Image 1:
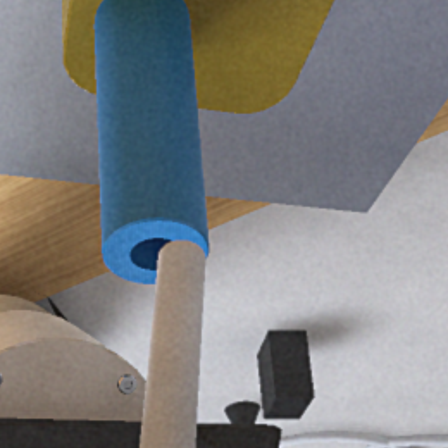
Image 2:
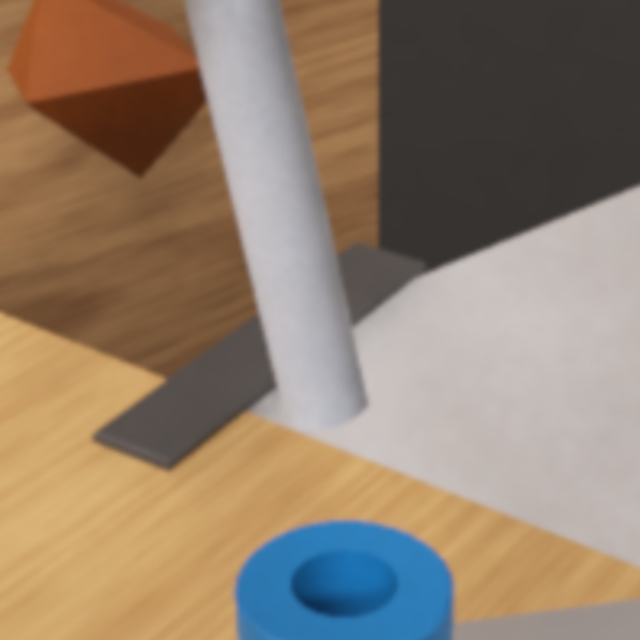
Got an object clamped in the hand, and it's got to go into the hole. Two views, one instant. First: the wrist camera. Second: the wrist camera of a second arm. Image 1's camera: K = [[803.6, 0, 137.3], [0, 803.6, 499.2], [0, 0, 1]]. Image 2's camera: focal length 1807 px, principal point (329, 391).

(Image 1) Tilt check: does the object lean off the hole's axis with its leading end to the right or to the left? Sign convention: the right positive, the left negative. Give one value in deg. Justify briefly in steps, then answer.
Leading end at (182, 258)
30 mm back along its center line: (170, 406)
If it were straight, that would be at (194, 428)
The difference has a component of 22.4 px to the left
At about 6.87 px/mm, that's 22.4 / 6.87 = 3.3 mm
Its back end leans asin(3.3 / 30) = 6° that way, so its leading end points to the right
So: 6

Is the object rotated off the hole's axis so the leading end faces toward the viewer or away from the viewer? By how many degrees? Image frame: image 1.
away, 13 degrees

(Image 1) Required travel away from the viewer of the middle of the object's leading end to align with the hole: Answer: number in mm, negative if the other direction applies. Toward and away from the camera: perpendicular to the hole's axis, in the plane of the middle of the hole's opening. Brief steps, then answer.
Image 1: leading end at (182, 258), hole at (155, 254)
Image 2: leading end at (327, 410), hole at (344, 583)
Let g be the gap along the axis, d the offset away from image 1's camera, and s the offset to the right in image 1
s ≈ 4.4 mm
In image 1 it looks 1.0 mm out along the axis: 0.81 g + 0.59 d - 0.01 s = 1.0
In image 2 it looks 15.6 mm out along the axis: 0.78 g - 0.56 d + 0.28 s = 15.6
Solving: g = 9.9 mm, d = -11.8 mm
So: 11.8
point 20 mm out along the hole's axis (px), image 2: (342, 390)
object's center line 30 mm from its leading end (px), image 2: (253, 92)
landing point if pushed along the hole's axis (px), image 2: (328, 498)
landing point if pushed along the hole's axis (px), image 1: (178, 208)
